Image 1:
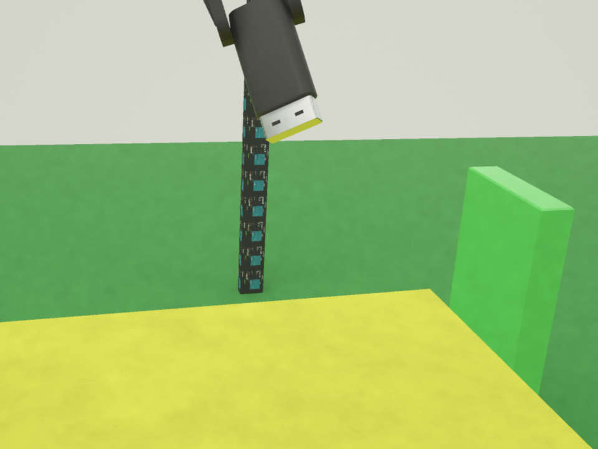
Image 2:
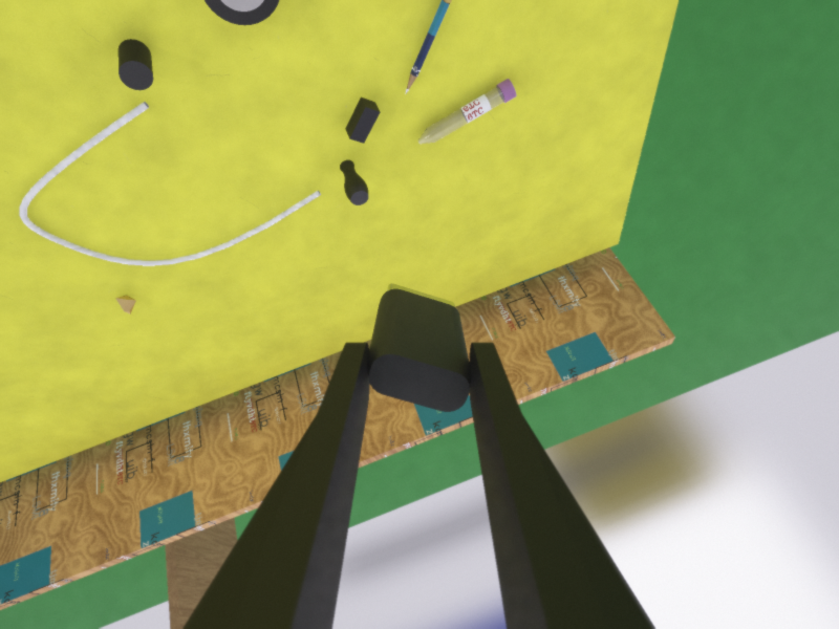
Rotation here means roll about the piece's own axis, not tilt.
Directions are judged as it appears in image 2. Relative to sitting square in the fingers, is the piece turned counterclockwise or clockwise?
clockwise
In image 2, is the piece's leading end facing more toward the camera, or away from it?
away
